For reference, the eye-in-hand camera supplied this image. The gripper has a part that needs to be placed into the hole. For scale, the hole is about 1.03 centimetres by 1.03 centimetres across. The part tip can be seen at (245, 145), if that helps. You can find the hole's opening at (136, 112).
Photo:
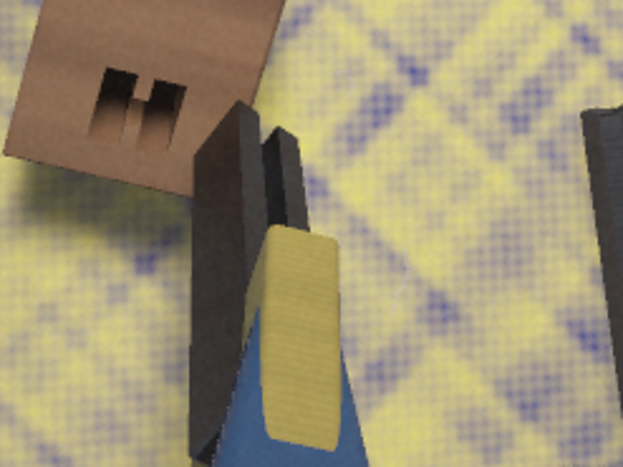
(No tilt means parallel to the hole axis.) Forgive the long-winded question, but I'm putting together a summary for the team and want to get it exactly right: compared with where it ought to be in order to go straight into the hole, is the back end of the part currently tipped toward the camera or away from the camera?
Toward
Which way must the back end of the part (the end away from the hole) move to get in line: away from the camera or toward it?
Away from the camera
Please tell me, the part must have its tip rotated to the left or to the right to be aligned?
To the right.
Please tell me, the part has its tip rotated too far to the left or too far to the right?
Too far to the left.
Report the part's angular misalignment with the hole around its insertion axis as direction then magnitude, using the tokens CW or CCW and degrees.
CW 20.9
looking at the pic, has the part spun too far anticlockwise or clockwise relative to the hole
clockwise
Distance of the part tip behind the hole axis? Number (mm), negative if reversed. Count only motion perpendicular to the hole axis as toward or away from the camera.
2.3
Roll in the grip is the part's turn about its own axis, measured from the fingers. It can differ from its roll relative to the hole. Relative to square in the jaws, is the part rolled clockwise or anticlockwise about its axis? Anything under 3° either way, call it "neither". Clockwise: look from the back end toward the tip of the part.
Clockwise
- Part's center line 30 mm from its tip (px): (252, 266)
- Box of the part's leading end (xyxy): [199, 106, 292, 183]
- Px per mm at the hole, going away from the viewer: 7.2
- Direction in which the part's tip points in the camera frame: [-0.15, -0.27, 0.95]
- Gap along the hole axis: 1.3 mm
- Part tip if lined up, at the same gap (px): (135, 117)
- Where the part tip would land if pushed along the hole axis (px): (246, 140)
